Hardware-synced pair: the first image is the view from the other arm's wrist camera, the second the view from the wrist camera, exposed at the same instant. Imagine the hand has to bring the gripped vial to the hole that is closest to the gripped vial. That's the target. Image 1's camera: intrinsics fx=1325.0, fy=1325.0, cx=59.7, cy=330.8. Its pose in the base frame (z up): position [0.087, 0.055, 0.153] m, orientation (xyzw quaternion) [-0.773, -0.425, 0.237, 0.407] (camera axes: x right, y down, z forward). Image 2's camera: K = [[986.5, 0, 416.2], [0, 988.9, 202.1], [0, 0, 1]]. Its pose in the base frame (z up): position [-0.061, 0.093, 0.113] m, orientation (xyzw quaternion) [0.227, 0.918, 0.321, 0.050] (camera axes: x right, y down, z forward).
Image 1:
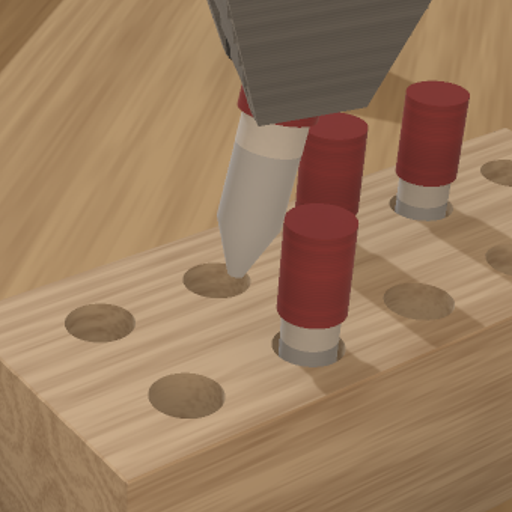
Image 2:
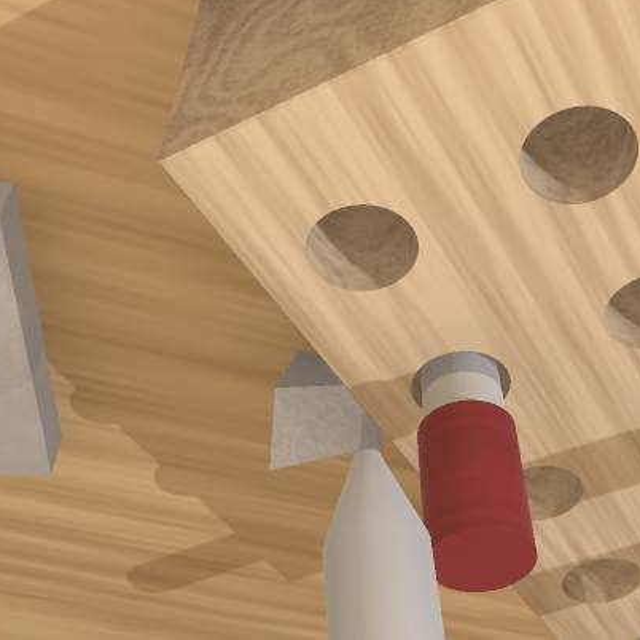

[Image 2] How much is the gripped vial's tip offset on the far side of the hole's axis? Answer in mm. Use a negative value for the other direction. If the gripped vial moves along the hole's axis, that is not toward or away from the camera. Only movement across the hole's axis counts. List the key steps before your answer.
Image 2: tip at (366, 455), hole at (362, 249)
Image 1: tip at (235, 274), hole at (186, 395)
Let g be the gap along the axis, d the offset away from image 2's camera, and s the offset to the right in image 2
s ≈ 0.1 mm
In image 2 it looks 17.2 mm out along the axis: 0.65 g + 0.76 d = 17.2
In image 1 it looks 5.8 mm across the axis (right is positive): 0.99 d - 0.17 s = 5.8
Solving: g = 19.6 mm, d = 5.9 mm
Final answer: 5.9
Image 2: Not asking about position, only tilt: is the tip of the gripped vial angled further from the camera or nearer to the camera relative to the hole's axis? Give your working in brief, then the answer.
Tip at (366, 455)
10 mm back along its center line: (379, 573)
If it were straight, that would be at (368, 562)
The difference has a component of 14.3 px further from the camera
At about 7.39 px/mm, that's 14.3 / 7.39 = 1.9 mm
Its back end leans asin(1.9 / 10) = 11° that way, so its tip points nearer to the camera
Final answer: Nearer
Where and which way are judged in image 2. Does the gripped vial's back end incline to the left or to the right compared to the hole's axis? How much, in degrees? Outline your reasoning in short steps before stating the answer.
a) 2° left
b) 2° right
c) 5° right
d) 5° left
Tip at (366, 455)
10 mm back along its center line: (379, 573)
If it were straight, that would be at (368, 562)
The difference has a component of 10.7 px to the right
At about 13.07 px/mm, that's 10.7 / 13.07 = 0.8 mm
Its back end leans asin(0.8 / 10) = 5° that way, so its tip points to the left
Final answer: c
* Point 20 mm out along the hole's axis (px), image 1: (191, 274)
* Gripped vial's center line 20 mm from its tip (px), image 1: (271, 133)
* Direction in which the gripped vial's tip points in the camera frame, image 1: [-0.17, 0.87, 0.47]
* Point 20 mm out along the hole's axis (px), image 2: (364, 412)
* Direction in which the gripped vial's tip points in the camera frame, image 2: [-0.13, -0.75, 0.65]
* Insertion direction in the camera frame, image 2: [-0.05, -0.61, 0.79]
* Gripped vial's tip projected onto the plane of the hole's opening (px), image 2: (364, 294)
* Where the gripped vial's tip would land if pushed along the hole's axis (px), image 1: (228, 392)
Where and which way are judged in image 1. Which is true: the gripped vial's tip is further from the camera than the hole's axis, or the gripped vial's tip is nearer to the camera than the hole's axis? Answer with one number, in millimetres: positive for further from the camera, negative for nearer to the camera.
1.2
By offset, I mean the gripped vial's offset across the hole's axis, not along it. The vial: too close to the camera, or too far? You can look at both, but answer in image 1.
Too far
